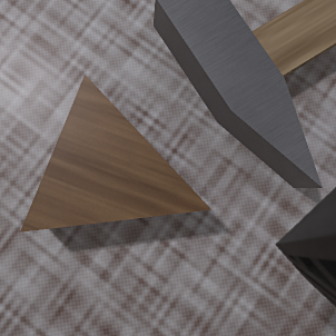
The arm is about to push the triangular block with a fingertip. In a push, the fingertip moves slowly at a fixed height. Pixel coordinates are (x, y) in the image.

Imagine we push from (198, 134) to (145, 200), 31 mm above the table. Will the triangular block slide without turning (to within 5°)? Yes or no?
No

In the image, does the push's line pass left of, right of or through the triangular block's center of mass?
Right of it

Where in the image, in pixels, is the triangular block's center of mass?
(109, 171)

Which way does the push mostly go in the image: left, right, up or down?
down
